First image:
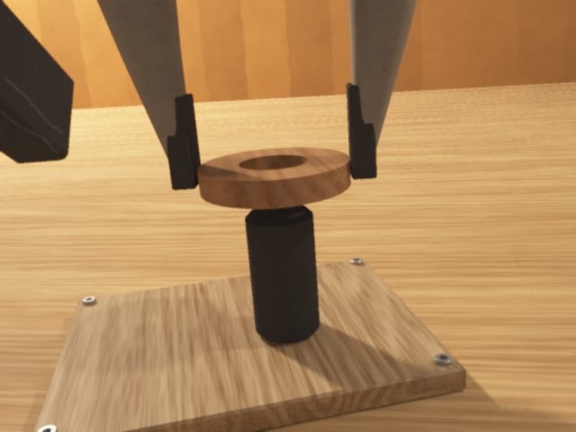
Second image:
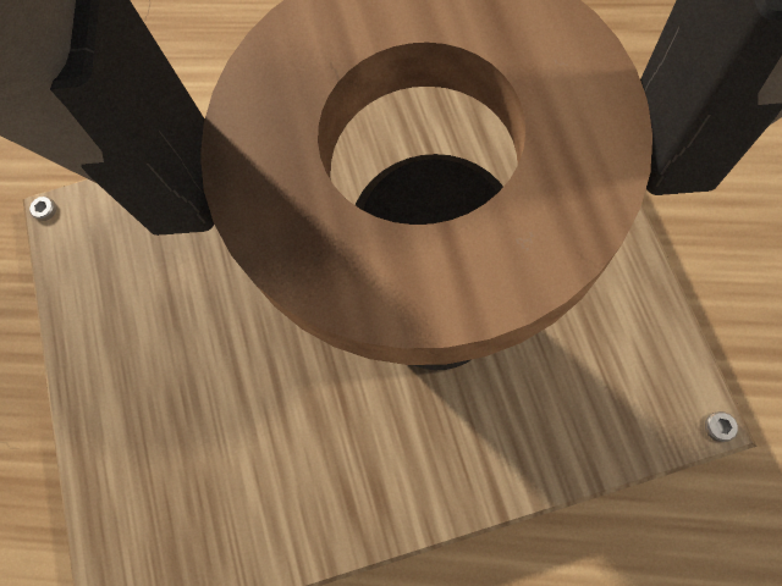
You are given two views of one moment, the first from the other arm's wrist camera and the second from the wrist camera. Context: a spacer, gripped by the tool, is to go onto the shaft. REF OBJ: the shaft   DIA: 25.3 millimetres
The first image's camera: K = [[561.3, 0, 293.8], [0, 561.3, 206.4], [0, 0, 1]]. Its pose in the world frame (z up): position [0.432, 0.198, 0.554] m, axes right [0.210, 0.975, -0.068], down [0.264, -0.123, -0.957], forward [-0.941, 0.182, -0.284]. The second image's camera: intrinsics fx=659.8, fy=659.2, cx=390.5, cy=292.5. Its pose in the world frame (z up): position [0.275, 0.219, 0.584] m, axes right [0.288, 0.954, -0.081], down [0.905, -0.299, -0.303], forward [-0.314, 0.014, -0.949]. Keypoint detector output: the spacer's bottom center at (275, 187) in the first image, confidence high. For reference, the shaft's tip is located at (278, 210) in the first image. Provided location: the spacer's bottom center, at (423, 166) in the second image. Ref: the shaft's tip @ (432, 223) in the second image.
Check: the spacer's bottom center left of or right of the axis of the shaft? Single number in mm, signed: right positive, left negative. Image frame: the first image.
0
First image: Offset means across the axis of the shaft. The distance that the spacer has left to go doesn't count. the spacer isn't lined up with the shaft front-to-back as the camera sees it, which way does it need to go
forward, toward the camera
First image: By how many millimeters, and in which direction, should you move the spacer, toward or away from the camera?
5 mm toward the camera
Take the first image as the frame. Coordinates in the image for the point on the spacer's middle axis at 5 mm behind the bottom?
(274, 174)
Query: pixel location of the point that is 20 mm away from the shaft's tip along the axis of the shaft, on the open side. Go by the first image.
(274, 157)
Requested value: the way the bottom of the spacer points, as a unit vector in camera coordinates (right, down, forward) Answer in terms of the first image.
[0.07, 0.96, 0.28]
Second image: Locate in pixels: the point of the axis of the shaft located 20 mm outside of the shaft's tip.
(429, 155)
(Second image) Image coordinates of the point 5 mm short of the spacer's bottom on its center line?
(421, 148)
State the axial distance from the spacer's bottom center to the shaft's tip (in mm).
8
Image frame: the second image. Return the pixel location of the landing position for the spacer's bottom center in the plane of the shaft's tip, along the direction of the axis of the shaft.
(424, 191)
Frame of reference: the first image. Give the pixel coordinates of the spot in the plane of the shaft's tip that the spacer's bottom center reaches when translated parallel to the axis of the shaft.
(277, 206)
